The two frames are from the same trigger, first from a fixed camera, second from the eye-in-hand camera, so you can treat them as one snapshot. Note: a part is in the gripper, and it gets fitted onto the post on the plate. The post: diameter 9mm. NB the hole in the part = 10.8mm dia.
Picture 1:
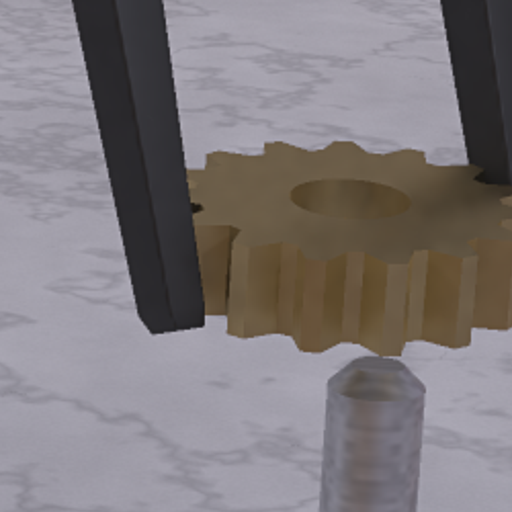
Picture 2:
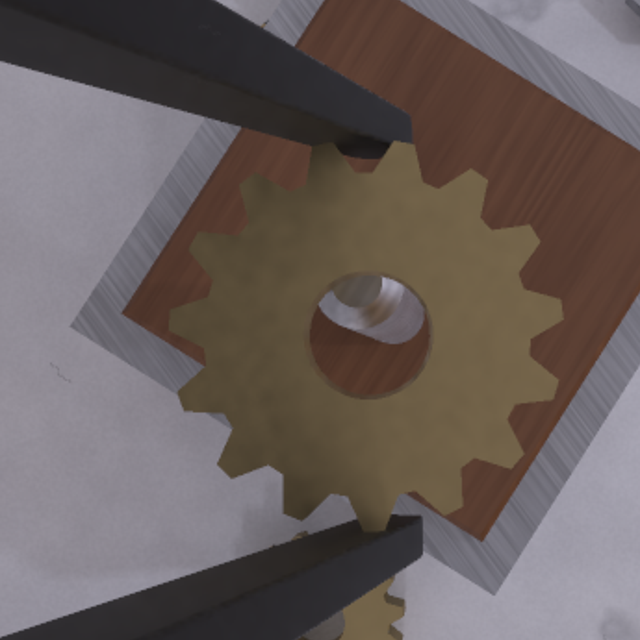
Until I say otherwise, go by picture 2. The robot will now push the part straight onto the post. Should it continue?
Not yet. Swing the part's tail end 4 degrees left, pivoting on its leading end. Move the part 2 mm left and 5 mm toward the top of the picture. Then slide it straight on.
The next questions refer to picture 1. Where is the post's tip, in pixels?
x=377, y=364
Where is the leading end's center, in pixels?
x=343, y=286
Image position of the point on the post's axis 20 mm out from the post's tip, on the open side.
x=392, y=151
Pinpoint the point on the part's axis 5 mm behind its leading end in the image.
x=347, y=233
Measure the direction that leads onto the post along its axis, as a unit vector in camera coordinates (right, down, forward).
[-0.07, 0.98, 0.20]
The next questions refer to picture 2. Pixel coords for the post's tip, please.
x=356, y=282
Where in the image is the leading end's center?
x=370, y=335
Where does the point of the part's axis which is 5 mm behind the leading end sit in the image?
x=369, y=335
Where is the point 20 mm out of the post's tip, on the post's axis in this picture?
x=334, y=263
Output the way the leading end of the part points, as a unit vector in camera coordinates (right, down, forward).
[-0.07, 0.01, 1.00]
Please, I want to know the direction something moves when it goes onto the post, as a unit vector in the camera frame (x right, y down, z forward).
[-0.01, 0.04, 1.00]
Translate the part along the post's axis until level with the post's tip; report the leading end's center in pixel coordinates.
x=377, y=338
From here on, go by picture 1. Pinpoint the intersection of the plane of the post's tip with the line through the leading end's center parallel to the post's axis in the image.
x=337, y=378
